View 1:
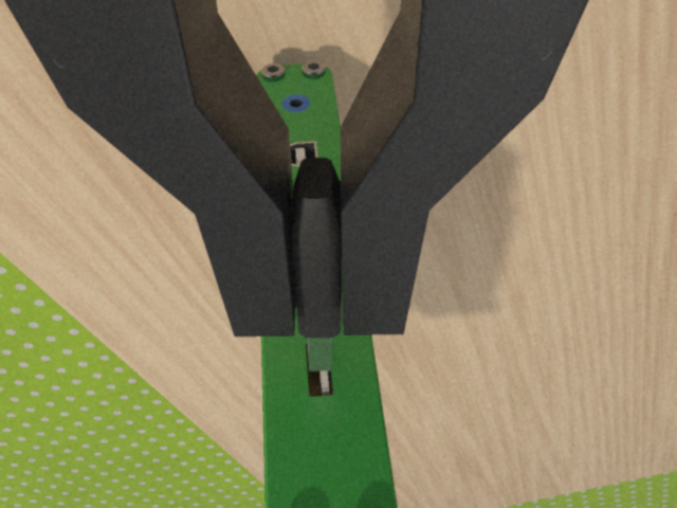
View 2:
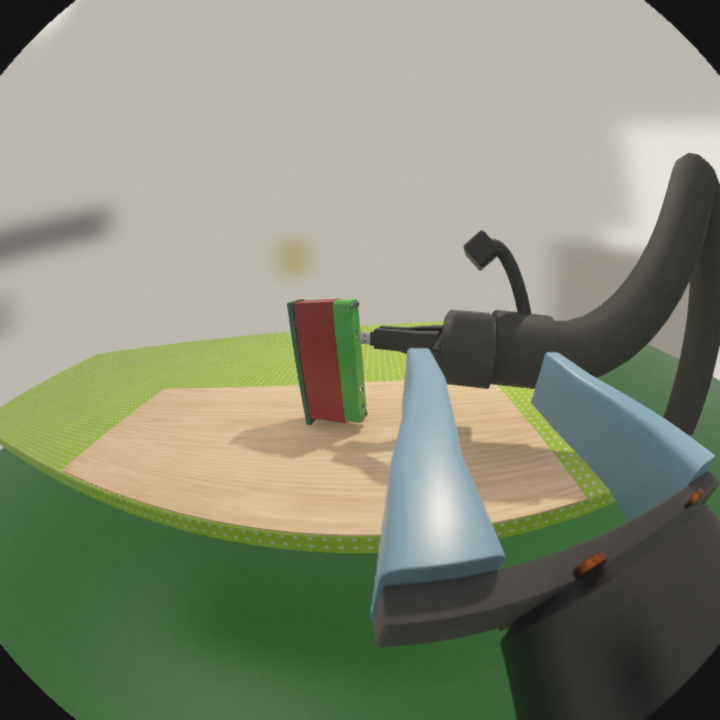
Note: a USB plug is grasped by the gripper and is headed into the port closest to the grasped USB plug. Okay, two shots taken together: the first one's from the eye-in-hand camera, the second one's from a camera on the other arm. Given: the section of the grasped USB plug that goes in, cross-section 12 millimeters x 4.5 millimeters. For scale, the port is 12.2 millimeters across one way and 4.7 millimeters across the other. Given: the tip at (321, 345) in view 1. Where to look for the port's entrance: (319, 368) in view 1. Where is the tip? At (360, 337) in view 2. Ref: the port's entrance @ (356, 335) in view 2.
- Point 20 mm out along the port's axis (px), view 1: (315, 307)
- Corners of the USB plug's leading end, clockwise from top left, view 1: (310, 321), (332, 321), (332, 371), (309, 371)
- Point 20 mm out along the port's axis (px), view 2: (374, 335)
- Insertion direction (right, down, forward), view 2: [-0.93, -0.05, 0.37]
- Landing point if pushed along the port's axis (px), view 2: (356, 337)
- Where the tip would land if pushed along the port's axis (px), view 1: (321, 356)
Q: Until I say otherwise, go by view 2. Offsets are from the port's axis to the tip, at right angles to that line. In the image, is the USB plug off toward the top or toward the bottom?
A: Bottom
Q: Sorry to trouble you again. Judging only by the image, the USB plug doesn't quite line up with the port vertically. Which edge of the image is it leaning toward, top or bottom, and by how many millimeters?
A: Bottom, 3 mm
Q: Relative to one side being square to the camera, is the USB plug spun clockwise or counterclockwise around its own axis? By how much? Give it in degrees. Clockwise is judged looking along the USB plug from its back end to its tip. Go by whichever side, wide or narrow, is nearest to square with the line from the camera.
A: Hard to tell from this view: probably between 21.0° clockwise and 20.0° counterclockwise. A closer look or another angle would help.
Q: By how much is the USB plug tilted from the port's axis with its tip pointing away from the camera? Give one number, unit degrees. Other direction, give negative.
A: 0.2
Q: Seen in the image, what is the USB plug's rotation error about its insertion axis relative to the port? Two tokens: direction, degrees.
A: clockwise 4.9
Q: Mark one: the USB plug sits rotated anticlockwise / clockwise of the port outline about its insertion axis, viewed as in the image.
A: clockwise
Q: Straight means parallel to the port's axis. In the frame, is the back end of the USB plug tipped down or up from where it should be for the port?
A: down
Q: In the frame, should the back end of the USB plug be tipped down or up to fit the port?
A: up
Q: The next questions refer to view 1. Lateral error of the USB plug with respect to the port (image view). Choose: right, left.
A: Right
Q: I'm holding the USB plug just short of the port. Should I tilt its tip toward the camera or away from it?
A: Away from the camera.
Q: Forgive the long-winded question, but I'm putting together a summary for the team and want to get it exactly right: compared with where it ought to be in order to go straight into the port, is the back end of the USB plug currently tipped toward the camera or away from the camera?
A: Away
